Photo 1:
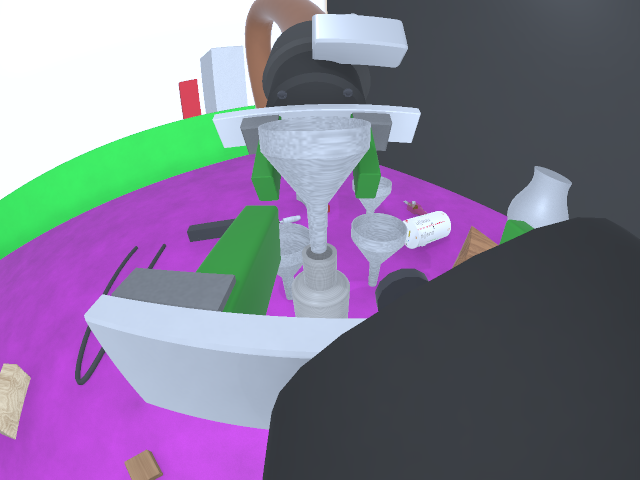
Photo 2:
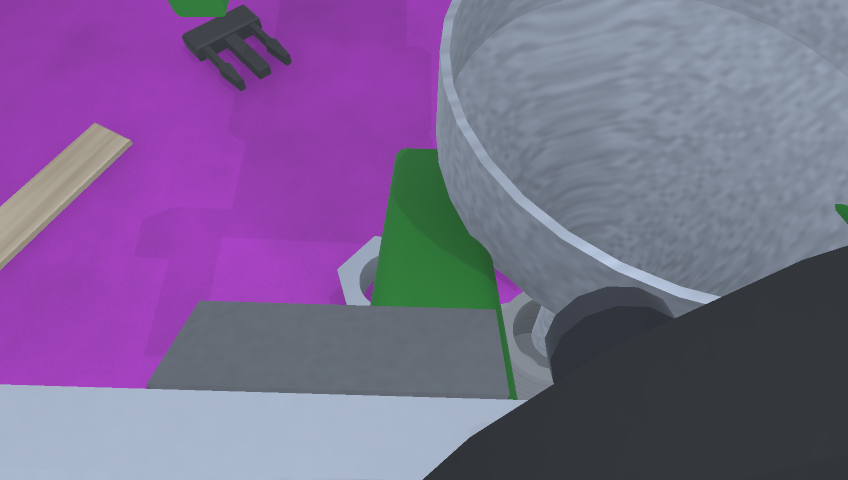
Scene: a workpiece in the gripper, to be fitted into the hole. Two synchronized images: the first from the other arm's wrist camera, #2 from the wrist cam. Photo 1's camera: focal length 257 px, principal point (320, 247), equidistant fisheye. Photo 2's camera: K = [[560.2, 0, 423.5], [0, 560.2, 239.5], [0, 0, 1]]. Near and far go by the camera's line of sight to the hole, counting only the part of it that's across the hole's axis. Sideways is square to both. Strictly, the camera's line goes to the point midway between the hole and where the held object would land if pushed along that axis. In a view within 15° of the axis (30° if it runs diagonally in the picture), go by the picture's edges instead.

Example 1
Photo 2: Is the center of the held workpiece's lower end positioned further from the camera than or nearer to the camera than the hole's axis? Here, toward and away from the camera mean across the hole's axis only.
nearer
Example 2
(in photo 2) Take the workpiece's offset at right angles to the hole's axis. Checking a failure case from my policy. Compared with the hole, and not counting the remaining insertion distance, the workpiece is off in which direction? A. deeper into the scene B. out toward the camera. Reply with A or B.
B
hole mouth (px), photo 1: (319, 251)
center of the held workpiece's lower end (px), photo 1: (318, 248)
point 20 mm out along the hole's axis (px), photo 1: (318, 218)
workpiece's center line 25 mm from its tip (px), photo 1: (317, 206)
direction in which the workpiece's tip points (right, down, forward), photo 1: [0.03, 0.82, 0.58]
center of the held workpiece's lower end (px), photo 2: (554, 337)
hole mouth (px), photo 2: (550, 331)
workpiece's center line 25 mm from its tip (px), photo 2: (591, 275)
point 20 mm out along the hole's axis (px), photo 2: (577, 284)
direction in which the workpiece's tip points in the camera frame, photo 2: [-0.01, 0.51, 0.86]
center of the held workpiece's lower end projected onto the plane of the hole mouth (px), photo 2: (553, 339)
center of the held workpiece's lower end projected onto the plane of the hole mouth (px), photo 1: (318, 250)
